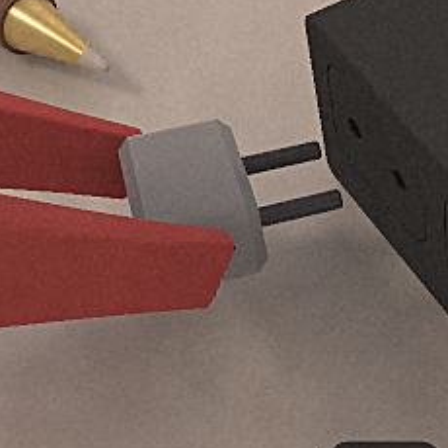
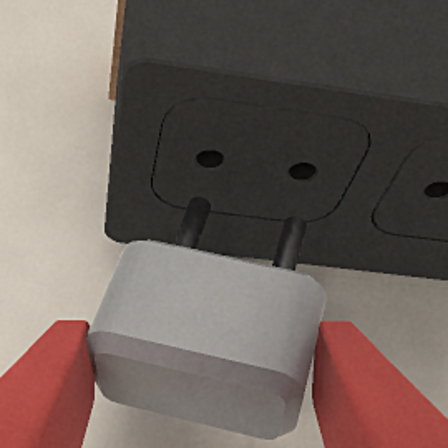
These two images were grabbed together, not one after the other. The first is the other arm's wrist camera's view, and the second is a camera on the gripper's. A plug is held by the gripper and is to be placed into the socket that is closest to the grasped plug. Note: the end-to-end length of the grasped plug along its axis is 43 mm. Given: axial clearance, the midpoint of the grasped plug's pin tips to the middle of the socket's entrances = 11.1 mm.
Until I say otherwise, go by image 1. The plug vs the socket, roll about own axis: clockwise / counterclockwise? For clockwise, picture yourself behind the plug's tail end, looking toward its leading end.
Counterclockwise
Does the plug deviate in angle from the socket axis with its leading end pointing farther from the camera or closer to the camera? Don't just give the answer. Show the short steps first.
If it were straight, the plug would be seen about 75° from end-on
It's seen about 83° from end-on
Its tail end leans 83 - 75 = 8° farther from the camera, so its leading end points closer to the camera
So: Closer
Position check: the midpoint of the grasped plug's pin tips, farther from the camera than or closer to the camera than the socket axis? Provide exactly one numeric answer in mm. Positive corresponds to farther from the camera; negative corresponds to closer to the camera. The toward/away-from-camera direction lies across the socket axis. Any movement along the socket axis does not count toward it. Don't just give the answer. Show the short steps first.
Image 1: leading end at [330, 173], socket at [376, 154]
Image 2: leading end at [248, 212], socket at [256, 166]
Let g be the gap along the axis, d the offset away from image 1's camera, and s the offset downward in image 1
s ≈ -0.8 mm
In image 1 it looks 11.1 mm out along the axis: 0.95 g + 0.3 d = 11.1
In image 2 it looks -1.9 mm across the axis (right is positive): -0.81 d + 0.59 s = -1.9
Solving: g = 11.1 mm, d = 1.8 mm
So: 1.8
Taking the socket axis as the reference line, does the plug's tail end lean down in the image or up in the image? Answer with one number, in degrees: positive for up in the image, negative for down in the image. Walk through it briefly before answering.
Leading end at [330, 173]
30 mm back along its center line: [195, 204]
If it were straight, that would be at [208, 233]
The difference has a component of 32.0 px up in the image
At about 4.67 px/mm, that's 32.0 / 4.67 = 6.9 mm
Its tail end leans asin(6.9 / 30) = 13° that way, so its leading end points down in the image
So: 13
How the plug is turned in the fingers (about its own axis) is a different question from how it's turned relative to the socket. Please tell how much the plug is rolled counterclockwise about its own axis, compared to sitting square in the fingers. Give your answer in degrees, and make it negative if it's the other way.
-1
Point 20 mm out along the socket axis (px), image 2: [258, 249]
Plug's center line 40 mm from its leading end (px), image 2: [193, 384]
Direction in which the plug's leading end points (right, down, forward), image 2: [0.26, -0.82, 0.51]
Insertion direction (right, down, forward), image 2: [0.01, -0.89, 0.45]
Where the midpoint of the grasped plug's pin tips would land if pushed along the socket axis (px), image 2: [247, 168]
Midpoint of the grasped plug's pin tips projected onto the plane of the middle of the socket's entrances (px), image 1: [372, 152]
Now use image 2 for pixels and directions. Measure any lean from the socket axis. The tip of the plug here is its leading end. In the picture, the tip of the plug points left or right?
right
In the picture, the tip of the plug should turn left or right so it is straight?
left
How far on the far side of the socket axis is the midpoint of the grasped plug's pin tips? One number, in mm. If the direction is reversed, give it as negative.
0.3
